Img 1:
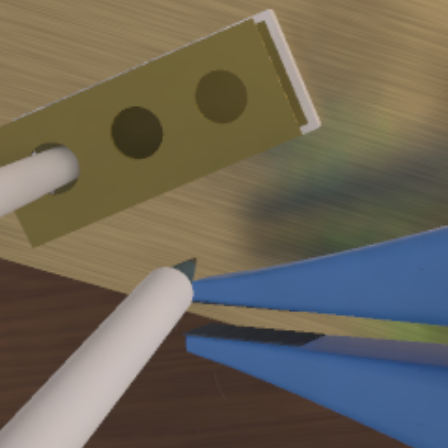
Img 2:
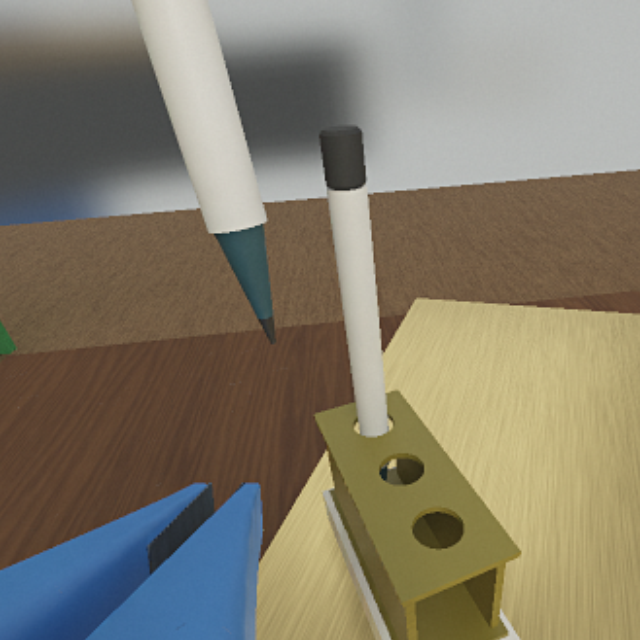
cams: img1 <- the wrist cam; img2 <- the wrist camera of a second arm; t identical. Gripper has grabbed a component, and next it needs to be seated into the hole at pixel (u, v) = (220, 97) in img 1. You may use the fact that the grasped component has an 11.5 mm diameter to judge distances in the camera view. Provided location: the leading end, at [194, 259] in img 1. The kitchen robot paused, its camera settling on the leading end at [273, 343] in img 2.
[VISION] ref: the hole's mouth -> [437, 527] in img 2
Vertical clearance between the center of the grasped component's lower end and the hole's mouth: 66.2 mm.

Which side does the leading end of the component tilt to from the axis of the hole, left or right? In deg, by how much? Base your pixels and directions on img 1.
right, 5.9°

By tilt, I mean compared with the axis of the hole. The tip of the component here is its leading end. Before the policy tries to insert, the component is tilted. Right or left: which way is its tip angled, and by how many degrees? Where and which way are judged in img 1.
Right, 5.9 degrees

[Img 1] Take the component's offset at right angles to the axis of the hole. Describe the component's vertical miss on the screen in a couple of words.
Too far down

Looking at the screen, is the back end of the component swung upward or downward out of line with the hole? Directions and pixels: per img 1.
downward
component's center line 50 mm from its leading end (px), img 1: [135, 329]
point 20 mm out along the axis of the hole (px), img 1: [212, 100]
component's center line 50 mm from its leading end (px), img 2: [192, 75]
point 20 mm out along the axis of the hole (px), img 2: [437, 480]
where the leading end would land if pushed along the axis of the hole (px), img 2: [319, 533]
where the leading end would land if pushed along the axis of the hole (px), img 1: [225, 216]

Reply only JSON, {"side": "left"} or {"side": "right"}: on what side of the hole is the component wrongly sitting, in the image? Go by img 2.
{"side": "left"}

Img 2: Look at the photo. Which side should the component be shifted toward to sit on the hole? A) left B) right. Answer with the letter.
B
